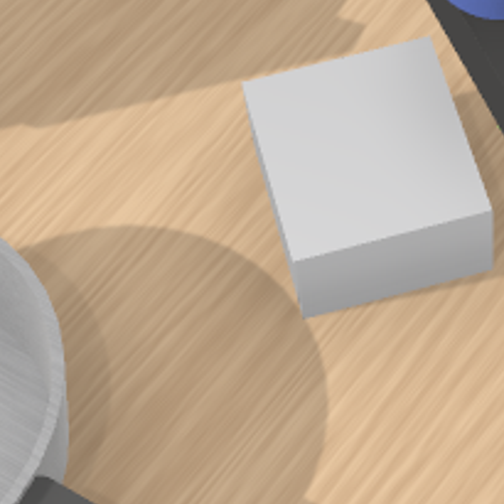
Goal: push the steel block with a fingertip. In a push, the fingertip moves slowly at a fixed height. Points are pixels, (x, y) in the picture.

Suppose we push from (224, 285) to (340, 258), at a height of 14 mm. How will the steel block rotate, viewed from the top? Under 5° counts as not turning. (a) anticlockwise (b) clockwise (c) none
a

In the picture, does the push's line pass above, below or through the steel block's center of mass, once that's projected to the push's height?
Below it

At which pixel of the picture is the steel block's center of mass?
(367, 176)

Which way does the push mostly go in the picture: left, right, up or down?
right
